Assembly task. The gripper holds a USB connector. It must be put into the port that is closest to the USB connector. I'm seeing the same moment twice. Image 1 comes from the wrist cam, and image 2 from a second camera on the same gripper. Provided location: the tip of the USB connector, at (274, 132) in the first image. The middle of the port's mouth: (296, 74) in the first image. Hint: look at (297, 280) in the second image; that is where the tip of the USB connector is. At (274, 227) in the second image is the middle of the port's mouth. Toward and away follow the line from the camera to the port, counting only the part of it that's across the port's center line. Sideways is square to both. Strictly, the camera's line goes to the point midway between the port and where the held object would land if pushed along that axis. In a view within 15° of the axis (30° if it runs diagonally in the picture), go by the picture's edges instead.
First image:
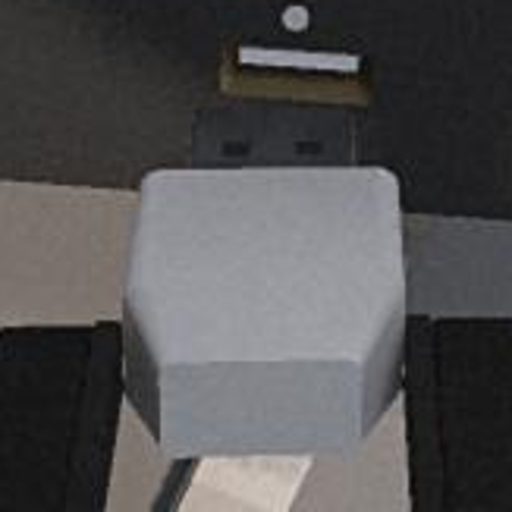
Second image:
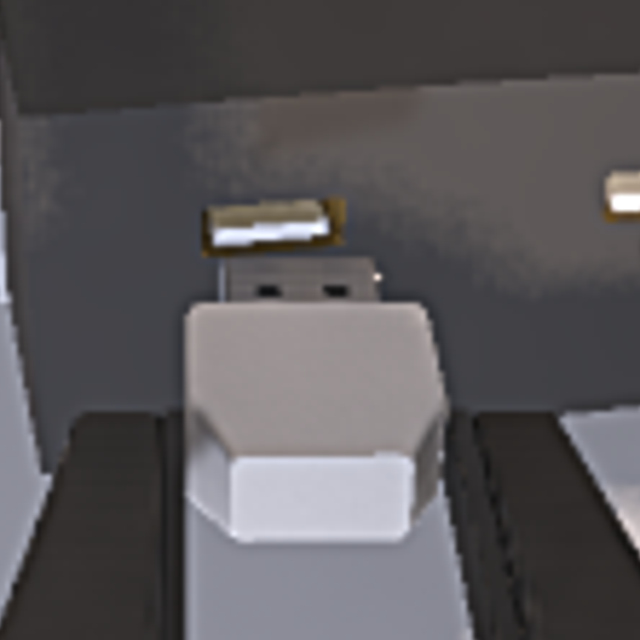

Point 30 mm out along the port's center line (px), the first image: (209, 303)
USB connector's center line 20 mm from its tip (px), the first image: (266, 300)
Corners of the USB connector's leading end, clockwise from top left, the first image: (194, 107), (354, 106), (352, 157), (194, 158)
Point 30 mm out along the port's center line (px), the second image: (364, 426)
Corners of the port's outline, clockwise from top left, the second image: (202, 209), (345, 196), (343, 245), (202, 258)
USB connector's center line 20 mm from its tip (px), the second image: (312, 416)
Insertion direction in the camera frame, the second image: [-0.17, -0.53, 0.83]
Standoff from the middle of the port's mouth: 8.9 mm
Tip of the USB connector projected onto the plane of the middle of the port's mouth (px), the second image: (273, 227)
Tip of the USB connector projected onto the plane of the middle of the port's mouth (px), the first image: (296, 74)

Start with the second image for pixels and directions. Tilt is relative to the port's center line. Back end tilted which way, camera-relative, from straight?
Toward the camera.

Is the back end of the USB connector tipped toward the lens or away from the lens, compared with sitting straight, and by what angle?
Toward the lens, 5°

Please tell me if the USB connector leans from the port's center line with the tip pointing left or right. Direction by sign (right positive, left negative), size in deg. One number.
9

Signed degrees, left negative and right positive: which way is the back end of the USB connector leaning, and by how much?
-9°
